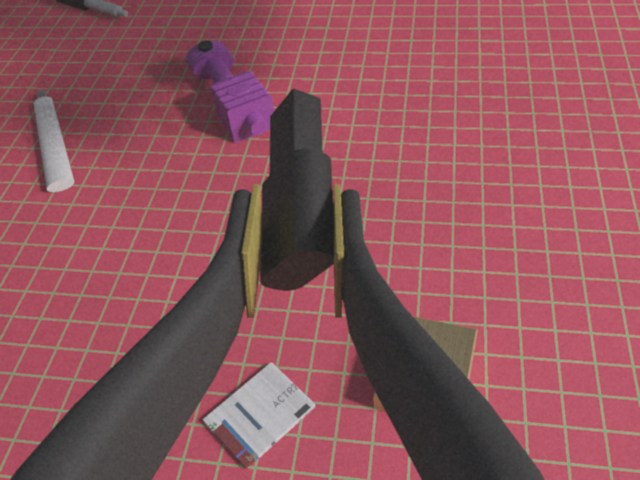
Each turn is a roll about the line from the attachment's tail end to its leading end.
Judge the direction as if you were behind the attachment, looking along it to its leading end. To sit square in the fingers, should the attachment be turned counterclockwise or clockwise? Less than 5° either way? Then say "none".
Counterclockwise
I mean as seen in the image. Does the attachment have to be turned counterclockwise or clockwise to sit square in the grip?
Counterclockwise
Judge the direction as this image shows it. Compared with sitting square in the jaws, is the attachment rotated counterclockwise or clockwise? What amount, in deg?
30.7° clockwise
